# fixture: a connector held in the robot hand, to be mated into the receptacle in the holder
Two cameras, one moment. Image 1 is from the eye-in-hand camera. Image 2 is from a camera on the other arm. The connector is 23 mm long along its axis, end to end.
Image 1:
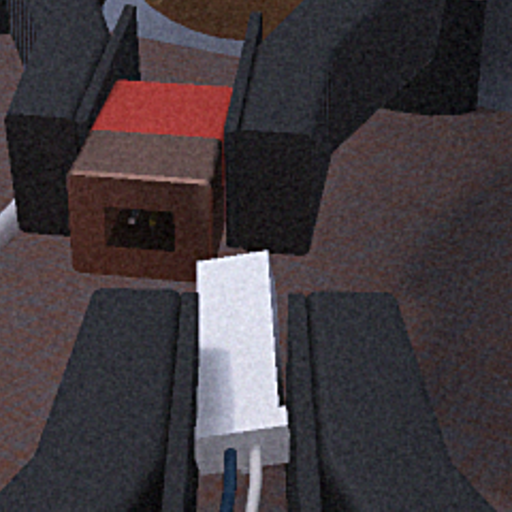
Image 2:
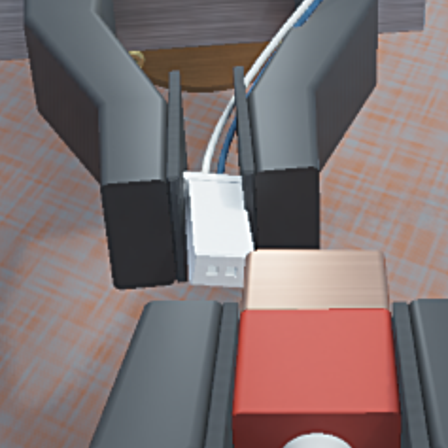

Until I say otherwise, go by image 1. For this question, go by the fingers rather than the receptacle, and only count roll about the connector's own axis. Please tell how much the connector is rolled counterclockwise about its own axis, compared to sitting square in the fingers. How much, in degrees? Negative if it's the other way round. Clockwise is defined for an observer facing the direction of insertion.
11

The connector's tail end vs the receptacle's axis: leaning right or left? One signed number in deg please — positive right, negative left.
11

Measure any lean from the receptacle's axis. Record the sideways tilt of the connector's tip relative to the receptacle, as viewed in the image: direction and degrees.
Left, 11°

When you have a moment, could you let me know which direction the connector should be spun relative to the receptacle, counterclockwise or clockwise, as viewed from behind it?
Clockwise

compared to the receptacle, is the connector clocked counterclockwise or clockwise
counterclockwise

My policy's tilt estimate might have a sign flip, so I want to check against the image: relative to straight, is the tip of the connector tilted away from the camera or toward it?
The tip is tilted toward the camera.
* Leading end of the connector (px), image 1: (236, 269)
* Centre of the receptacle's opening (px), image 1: (139, 229)
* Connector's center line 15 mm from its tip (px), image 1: (240, 382)
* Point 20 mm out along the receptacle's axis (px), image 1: (97, 344)
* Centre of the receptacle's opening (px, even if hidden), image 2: (315, 292)
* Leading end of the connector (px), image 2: (222, 271)
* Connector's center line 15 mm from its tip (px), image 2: (215, 214)
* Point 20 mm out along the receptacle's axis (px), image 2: (314, 192)
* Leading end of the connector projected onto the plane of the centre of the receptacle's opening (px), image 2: (219, 298)
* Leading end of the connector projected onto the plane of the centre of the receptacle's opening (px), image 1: (241, 244)
